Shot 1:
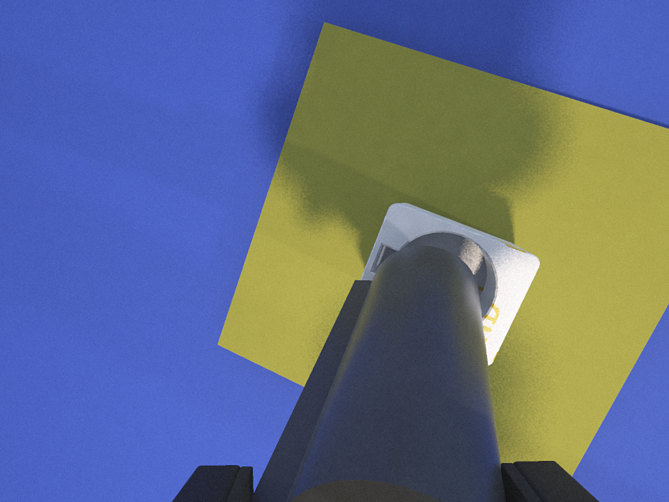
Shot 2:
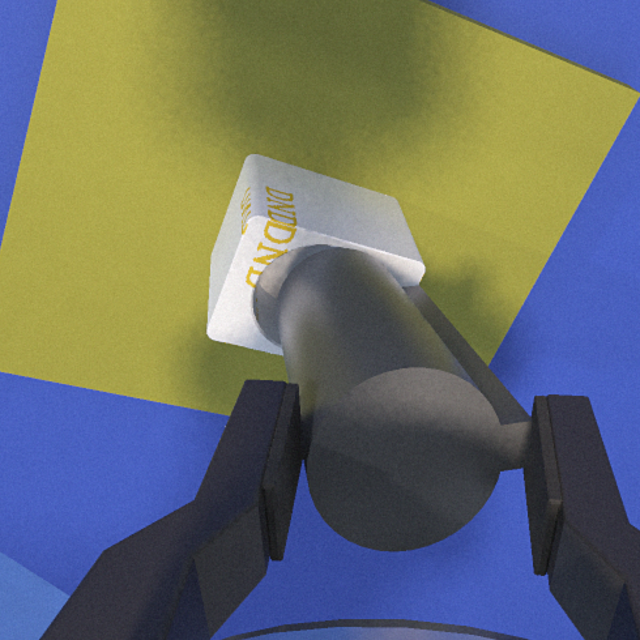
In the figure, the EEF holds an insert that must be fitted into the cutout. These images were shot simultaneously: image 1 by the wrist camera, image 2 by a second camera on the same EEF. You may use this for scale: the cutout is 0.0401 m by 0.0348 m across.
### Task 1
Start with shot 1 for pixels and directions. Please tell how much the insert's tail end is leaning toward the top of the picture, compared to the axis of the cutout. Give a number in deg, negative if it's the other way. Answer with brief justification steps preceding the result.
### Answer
Leading end at [423, 294]
50 mm back along its center line: [409, 405]
If it were straight, that would be at [416, 347]
The difference has a component of 61.8 px toward the bottom of the picture
At about 4.65 px/mm, that's 61.8 / 4.65 = 13.3 mm
Its tail end leans asin(13.3 / 50) = 15° that way, so its leading end points toward the top of the picture
=> -15
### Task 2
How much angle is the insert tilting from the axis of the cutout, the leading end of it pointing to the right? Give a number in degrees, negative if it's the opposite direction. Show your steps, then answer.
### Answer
Leading end at [423, 294]
50 mm back along its center line: [409, 405]
If it were straight, that would be at [416, 347]
The difference has a component of 6.4 px to the left
At about 4.95 px/mm, that's 6.4 / 4.95 = 1.3 mm
Its tail end leans asin(1.3 / 50) = 1° that way, so its leading end points to the right
=> 1
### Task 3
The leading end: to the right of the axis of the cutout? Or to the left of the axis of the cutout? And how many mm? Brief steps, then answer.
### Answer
Leading end at [423, 294], cutout at [440, 284]
Gap along the axis ≈ 7.0 mm
Pushed straight in, it lands at [424, 289]
Its miss has a component of 16.2 px to the left
Scale that way ≈ 3.09 px/mm
Offset = 16.2 / 3.09 = 5.2 mm
=> 5.2 mm left
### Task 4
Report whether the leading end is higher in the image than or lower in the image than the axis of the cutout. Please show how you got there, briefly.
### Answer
Leading end at [423, 294], cutout at [440, 284]
Gap along the axis ≈ 7.0 mm
Pushed straight in, it lands at [424, 289]
Its miss has a component of 5.6 px toward the bottom of the picture
Scale that way ≈ 2.95 px/mm
Offset = 5.6 / 2.95 = 1.9 mm
=> lower
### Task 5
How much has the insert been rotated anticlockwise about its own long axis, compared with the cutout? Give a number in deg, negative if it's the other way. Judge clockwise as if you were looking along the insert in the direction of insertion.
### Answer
22
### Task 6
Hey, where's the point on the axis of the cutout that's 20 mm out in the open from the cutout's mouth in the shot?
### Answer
[441, 298]
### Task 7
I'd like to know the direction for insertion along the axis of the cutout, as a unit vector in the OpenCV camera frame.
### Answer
[0.24, -0.12, 0.96]
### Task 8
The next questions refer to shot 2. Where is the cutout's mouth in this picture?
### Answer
[317, 301]
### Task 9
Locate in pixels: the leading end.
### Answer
[339, 308]
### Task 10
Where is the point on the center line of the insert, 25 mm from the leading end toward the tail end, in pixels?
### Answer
[353, 341]
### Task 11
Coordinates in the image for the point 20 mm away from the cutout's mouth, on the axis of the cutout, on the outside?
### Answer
[324, 345]
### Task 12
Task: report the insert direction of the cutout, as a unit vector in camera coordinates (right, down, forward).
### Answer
[-0.19, -0.48, 0.85]
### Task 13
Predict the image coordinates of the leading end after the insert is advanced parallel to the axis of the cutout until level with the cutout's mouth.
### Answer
[336, 294]
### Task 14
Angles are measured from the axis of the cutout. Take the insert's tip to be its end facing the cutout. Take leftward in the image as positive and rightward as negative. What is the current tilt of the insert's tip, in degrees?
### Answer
4°
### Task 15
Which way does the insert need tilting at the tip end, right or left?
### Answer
Right
